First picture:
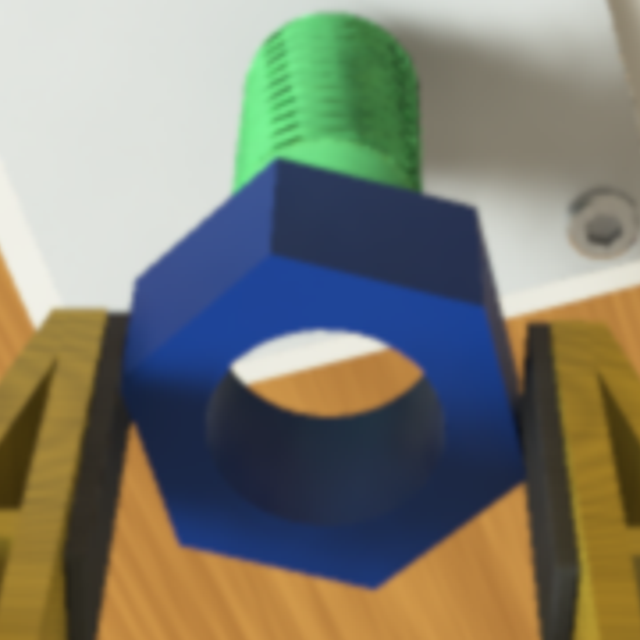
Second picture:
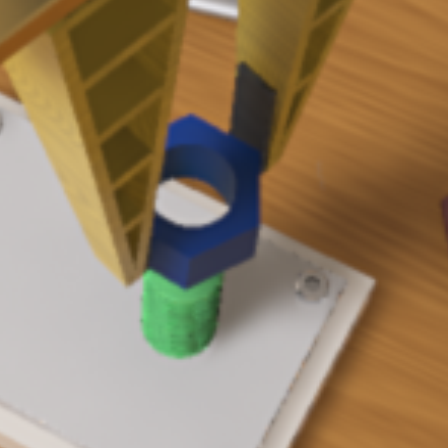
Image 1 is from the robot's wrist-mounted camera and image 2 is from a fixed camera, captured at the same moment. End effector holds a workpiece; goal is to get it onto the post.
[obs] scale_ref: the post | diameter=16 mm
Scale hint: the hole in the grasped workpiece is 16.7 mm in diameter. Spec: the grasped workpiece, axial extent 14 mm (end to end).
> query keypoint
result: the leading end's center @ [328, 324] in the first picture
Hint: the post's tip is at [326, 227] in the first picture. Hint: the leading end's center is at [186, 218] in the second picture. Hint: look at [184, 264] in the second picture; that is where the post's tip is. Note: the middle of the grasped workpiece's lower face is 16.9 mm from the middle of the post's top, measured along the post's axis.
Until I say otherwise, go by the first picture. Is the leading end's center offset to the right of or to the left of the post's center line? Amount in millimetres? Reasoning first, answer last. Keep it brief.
Leading end at [328, 324], post at [326, 227]
Gap along the axis ≈ 16.9 mm
Pushed straight on, it lands at [331, 215]
Its miss has a component of 4.6 px right
Scale that way ≈ 12.37 px/mm
Offset = 4.6 / 12.37 = 0.4 mm
Answer: Right, 0.4 mm
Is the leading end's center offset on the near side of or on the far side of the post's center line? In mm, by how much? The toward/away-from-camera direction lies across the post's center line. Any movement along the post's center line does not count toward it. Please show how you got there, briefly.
The first picture: leading end at [328, 324], post at [326, 227]
The second picture: leading end at [186, 218], post at [184, 264]
Let g be the gap along the axis, d the offset away from the first picture's camera, and s the offset to the right in the first picture
s ≈ 0.4 mm
In the first picture it looks 7.2 mm out along the axis: 0.48 g + 0.88 d = 7.2
In the second picture it looks 8.6 mm out along the axis: 0.45 g - 0.59 d + 0.67 s = 8.6
Solving: g = 17.0 mm, d = -1.1 mm
Answer: Near side, 1.1 mm
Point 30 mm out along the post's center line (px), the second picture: [191, 189]
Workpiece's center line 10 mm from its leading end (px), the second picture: [189, 193]
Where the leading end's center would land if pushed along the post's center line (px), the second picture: [182, 259]
